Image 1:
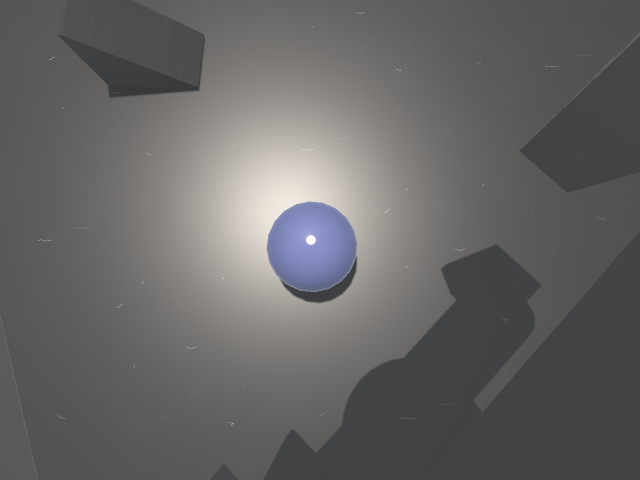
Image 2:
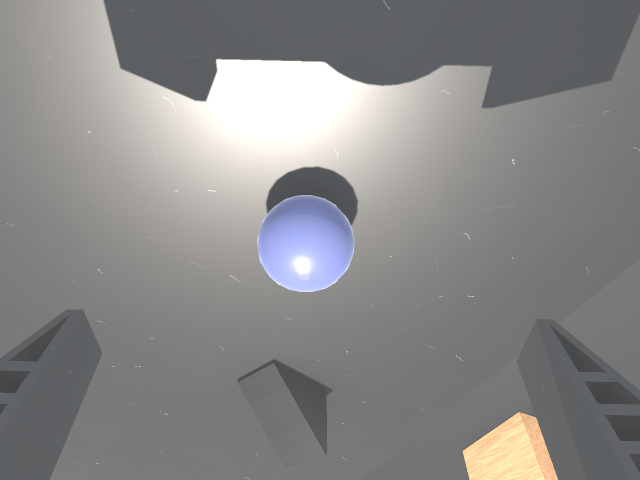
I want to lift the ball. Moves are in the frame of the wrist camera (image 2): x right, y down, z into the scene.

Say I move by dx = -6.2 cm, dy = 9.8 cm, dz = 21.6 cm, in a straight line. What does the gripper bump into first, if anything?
The wedge

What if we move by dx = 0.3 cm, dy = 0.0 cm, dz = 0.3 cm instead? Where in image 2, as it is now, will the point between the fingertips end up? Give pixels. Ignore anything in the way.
[322, 334]

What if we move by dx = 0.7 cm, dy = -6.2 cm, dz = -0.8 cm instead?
[338, 74]
